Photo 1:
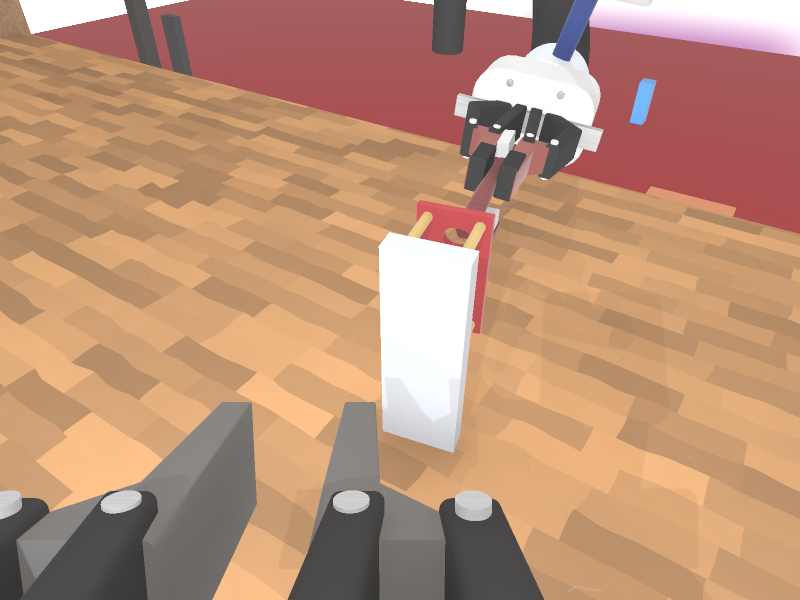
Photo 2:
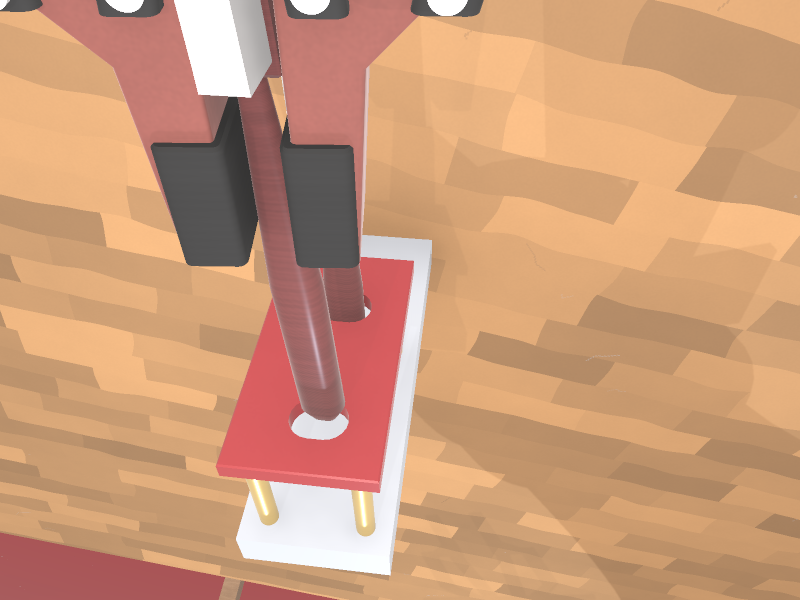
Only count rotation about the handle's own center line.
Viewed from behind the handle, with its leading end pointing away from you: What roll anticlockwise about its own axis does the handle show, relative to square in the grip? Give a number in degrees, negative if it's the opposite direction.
-9

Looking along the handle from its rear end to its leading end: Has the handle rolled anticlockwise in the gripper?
No

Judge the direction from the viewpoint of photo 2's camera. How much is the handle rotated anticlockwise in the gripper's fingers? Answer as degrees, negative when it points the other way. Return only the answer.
-9
